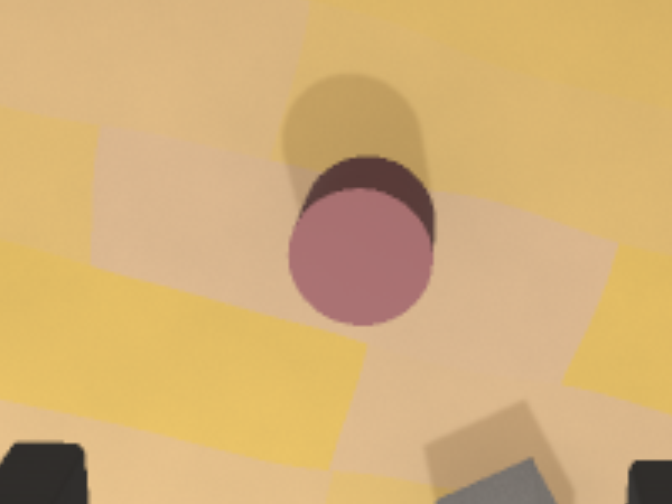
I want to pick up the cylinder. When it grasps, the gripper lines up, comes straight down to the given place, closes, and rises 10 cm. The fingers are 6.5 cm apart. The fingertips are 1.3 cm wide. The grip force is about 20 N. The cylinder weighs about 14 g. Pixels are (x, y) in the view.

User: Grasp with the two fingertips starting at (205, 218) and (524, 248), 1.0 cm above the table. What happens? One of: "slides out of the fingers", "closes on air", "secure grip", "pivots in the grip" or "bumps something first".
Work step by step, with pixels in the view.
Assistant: Way in: clear.
The fingers overlap it by 1.4 cm from their tips.
Width at the pads: 2.7 cm
Once gripped, the pads press on it head-on.
Weight: about 14 g
Center of mass: (365, 238), 0.0 cm horizontally from the middle of where it's gripped
The pads can hold that.
Answer: secure grip
